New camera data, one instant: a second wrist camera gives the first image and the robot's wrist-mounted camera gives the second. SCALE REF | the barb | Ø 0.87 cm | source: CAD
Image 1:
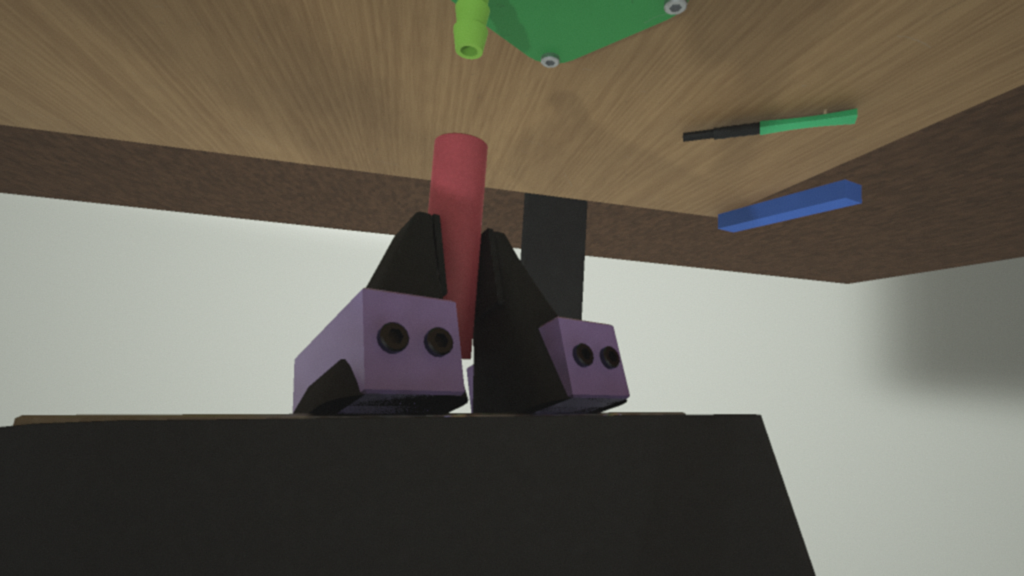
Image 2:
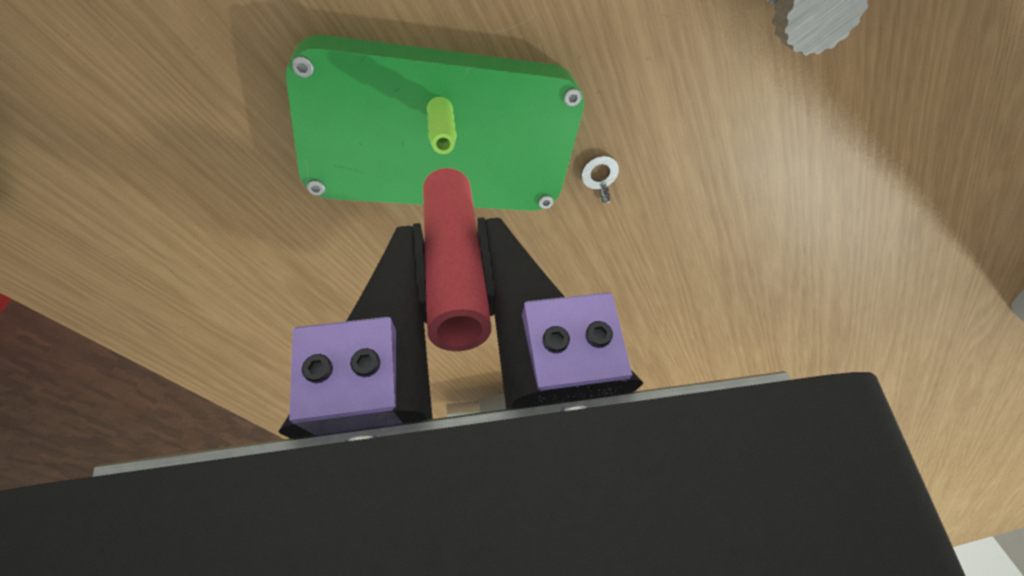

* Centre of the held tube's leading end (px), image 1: (461, 143)
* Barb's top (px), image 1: (469, 51)
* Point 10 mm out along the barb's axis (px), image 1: (465, 89)
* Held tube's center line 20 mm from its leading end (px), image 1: (454, 224)
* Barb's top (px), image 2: (443, 144)
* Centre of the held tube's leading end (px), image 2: (446, 188)
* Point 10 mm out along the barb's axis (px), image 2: (444, 161)
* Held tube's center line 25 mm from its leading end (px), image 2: (452, 247)
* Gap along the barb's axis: 0.024 m
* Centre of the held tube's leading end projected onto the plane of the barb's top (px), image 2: (442, 143)
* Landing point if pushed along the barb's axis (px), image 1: (469, 51)
